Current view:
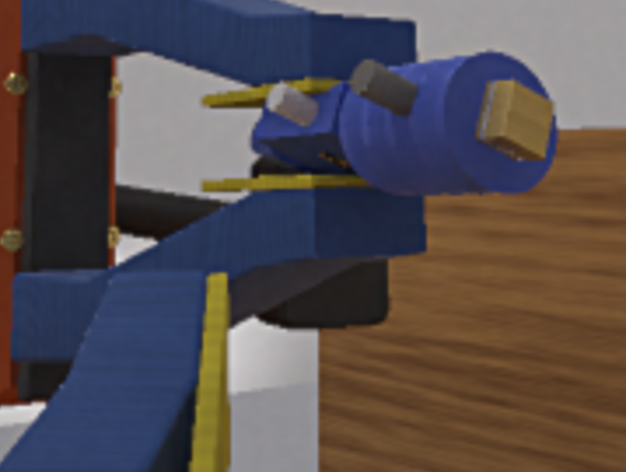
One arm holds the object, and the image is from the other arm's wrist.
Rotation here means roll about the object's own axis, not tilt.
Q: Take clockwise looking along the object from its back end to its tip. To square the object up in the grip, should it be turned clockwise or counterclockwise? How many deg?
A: 21 deg clockwise

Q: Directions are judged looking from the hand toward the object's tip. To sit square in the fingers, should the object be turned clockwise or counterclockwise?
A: clockwise

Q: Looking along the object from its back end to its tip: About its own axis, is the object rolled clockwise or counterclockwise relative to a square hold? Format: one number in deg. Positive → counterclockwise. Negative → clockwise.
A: 21

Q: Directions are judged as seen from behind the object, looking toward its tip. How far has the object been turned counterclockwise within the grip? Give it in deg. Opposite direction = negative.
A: 21
